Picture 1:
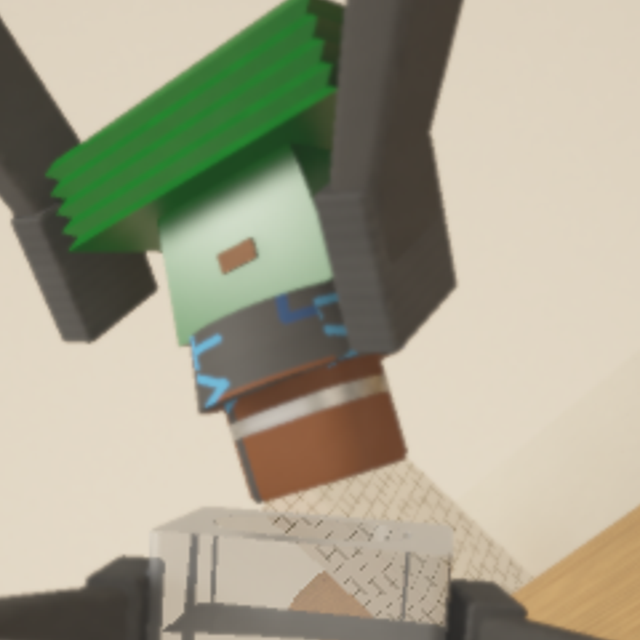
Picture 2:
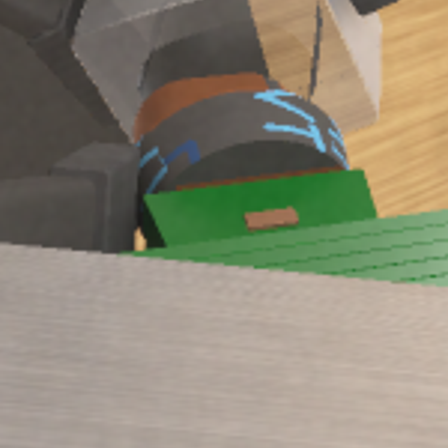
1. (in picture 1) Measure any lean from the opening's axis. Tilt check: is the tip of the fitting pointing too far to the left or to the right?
right

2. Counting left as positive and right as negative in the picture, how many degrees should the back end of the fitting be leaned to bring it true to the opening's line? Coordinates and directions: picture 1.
-20°

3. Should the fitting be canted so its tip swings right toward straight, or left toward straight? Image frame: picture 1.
Left

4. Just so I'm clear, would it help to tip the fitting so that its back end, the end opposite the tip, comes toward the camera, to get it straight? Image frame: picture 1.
Yes

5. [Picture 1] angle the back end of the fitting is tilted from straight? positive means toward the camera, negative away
-4°

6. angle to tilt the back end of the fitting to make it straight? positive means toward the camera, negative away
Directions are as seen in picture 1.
+4°

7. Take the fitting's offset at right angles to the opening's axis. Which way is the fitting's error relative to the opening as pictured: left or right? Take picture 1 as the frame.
Right

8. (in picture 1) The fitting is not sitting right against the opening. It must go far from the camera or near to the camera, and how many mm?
Near to the camera, by 1.5 mm.

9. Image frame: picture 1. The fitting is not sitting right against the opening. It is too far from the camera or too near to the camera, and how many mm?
Too far from the camera, by 1.5 mm.

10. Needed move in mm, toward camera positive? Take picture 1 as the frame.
1.5 mm
